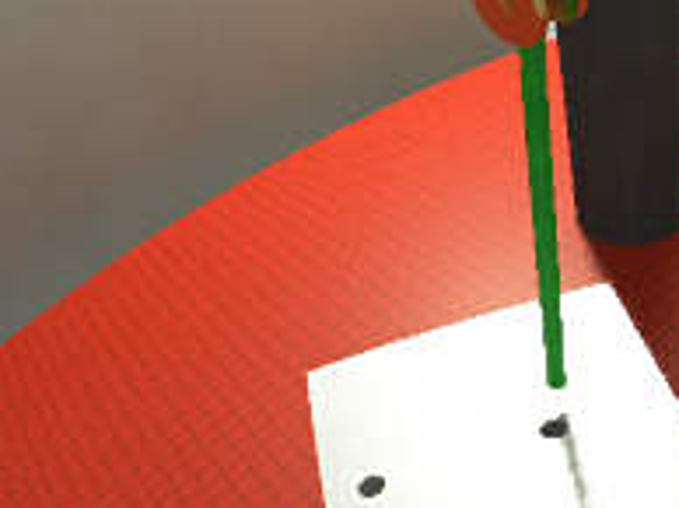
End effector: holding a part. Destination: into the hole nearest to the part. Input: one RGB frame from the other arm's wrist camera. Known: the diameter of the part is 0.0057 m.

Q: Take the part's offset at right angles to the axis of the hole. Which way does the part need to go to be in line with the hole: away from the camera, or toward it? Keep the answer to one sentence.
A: It needs to go toward the camera.
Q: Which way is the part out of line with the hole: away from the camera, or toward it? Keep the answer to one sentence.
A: It is out of line away from the camera.
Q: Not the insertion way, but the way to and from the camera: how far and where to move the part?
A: 12 mm closer to the camera
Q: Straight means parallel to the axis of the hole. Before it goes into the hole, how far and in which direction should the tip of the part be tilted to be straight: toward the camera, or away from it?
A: 2° away from the camera
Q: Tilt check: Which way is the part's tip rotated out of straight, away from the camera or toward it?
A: The tip is rotated 2° toward the camera.
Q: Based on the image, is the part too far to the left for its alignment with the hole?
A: No
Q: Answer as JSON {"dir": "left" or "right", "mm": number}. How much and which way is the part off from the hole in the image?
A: {"dir": "right", "mm": 3}
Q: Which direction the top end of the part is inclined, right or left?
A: It is inclined to the right.
